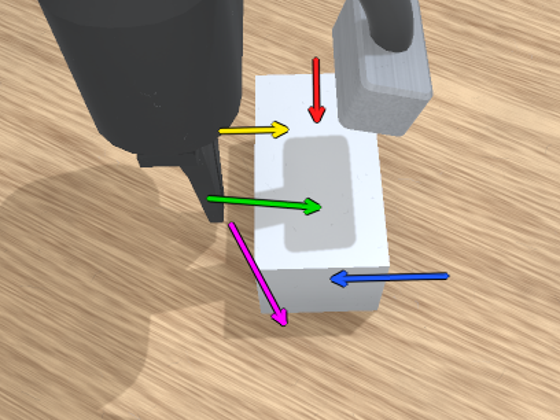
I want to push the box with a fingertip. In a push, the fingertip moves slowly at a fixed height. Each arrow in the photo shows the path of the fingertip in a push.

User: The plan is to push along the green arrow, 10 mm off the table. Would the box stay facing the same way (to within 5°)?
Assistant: Yes
